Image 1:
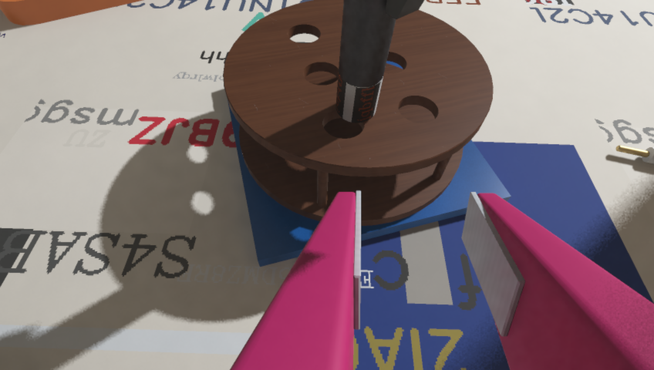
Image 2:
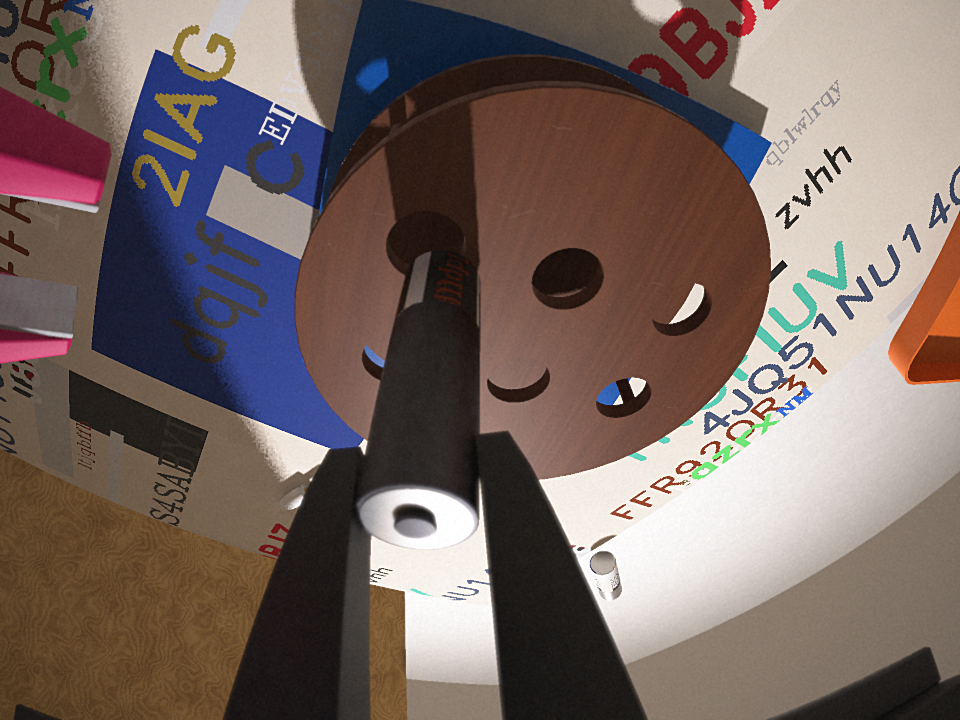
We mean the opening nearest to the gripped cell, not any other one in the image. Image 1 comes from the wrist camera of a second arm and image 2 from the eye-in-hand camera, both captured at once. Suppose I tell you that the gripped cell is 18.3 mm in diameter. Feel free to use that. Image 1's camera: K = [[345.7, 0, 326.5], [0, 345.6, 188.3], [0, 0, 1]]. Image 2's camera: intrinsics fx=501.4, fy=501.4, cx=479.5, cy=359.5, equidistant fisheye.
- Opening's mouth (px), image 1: [343, 123]
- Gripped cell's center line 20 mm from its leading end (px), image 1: [360, 73]
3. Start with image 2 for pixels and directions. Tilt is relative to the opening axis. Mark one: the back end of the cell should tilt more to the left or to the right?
right
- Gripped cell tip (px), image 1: [355, 107]
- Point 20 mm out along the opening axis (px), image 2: [424, 296]
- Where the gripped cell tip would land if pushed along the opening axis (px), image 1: [355, 111]
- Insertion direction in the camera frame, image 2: [-0.08, -0.67, 0.73]
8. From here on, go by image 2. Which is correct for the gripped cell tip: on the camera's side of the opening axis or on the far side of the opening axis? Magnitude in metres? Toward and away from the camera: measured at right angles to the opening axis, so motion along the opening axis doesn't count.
0.0088 m to the far side
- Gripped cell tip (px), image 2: [442, 282]
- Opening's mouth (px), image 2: [425, 247]
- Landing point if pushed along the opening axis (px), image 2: [442, 278]
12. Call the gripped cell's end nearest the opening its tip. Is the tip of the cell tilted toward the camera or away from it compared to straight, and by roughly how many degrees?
Away from the camera, 2°
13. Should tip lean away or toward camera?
toward
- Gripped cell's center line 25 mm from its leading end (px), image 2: [434, 348]
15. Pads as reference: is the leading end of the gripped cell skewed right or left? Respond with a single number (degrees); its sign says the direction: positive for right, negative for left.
4
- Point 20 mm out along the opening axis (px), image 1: [346, 87]
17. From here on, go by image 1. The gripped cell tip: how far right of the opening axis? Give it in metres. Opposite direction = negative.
0.0047
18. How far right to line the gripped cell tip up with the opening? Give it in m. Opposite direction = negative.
-0.0047
